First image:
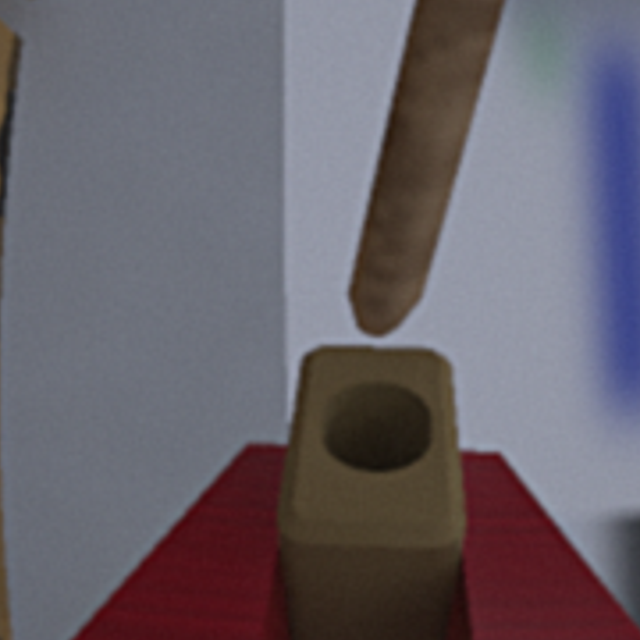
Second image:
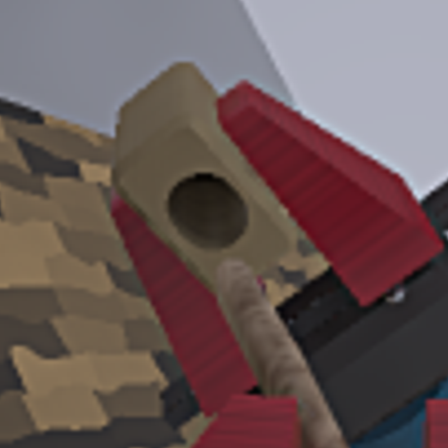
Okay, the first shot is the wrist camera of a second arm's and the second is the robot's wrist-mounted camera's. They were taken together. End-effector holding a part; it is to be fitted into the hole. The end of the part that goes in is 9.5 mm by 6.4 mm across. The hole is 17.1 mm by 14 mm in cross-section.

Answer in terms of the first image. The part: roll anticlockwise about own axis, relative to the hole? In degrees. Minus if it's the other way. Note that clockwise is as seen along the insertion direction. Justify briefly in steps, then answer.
Across its leading end, its midline runs from (364, 315) to (392, 332)
Matched to the hole, that would run from (361, 320) to (395, 326)
So it's rolled about 35° clockwise
Answer: -35

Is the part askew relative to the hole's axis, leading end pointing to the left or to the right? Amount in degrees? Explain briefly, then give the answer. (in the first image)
Leading end at (378, 323)
30 mm back along its center line: (445, 59)
If it were straight, that would be at (389, 52)
The difference has a component of 56.9 px to the right
At about 11.0 px/mm, that's 56.9 / 11.0 = 5.2 mm
Its back end leans asin(5.2 / 30) = 10° that way, so its leading end points to the left
Answer: 10° left

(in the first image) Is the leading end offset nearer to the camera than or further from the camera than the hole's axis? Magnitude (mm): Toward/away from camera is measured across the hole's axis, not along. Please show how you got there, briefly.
The first image: leading end at (378, 323), hole at (377, 424)
The second image: leading end at (228, 275), hole at (208, 212)
Let g be the gap along the axis, d the offset away from the first image's camera, and s the offset to the right in the first image
s ≈ -0.3 mm
In the first image it looks 10.9 mm out along the axis: 0.74 g + 0.68 d = 10.9
In the second image it looks 11.6 mm out along the axis: 0.41 g - 0.76 d - 0.5 s = 11.6
Solving: g = 19.1 mm, d = -4.8 mm
Answer: 4.8 mm nearer
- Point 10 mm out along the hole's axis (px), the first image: (379, 363)
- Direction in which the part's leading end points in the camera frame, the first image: [-0.22, 0.83, 0.52]
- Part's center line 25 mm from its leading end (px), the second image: (259, 333)
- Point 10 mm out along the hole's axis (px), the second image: (210, 234)
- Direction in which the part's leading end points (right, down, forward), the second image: [-0.36, -0.30, 0.88]
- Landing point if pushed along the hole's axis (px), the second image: (221, 229)
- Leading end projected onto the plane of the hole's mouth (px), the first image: (373, 449)
